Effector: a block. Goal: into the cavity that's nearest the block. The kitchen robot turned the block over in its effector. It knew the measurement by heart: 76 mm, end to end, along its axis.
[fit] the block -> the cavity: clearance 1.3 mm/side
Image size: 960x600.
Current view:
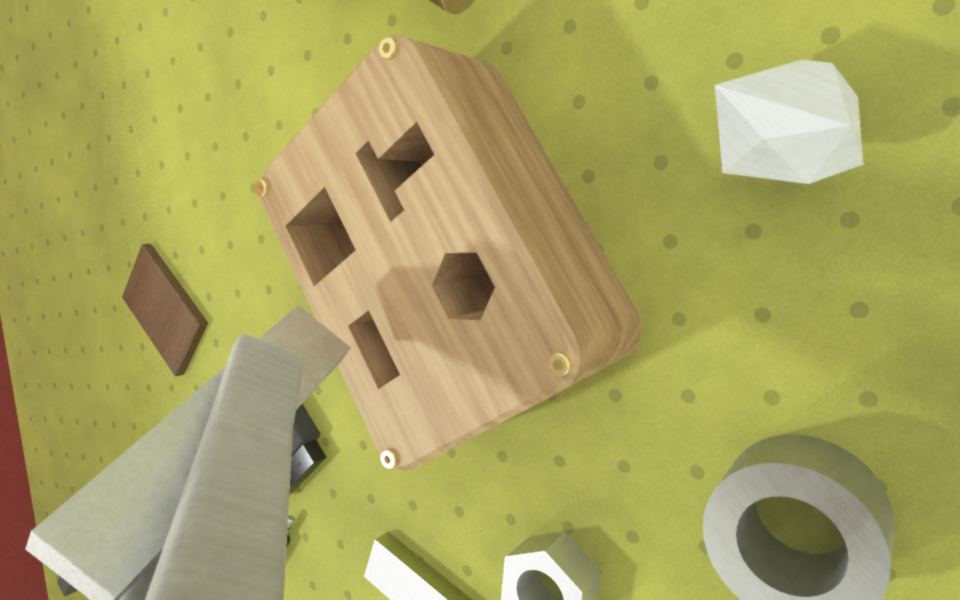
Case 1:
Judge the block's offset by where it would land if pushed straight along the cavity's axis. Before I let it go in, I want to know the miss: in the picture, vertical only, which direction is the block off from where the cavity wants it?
Up
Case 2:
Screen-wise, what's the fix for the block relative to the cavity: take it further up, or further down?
Take it further down on the screen.
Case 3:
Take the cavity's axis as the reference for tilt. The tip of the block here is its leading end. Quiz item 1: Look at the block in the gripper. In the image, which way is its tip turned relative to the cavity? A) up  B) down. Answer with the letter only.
A
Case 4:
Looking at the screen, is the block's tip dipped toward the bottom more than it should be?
No
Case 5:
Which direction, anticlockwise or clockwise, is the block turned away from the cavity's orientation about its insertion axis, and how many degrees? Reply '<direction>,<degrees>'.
anticlockwise,12
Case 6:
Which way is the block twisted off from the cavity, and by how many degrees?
Counterclockwise, 12°
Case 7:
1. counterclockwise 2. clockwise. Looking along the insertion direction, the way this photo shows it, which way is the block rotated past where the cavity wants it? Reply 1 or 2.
1
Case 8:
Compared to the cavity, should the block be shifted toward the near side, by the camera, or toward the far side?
Toward the near side, 2 mm.
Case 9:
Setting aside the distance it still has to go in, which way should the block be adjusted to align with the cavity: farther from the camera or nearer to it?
Nearer
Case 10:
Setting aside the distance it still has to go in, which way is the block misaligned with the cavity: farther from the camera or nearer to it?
Farther
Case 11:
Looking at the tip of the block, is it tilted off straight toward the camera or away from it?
Away
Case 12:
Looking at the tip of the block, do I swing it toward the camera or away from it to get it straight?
Toward
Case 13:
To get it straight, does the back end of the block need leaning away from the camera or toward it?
Away from the camera
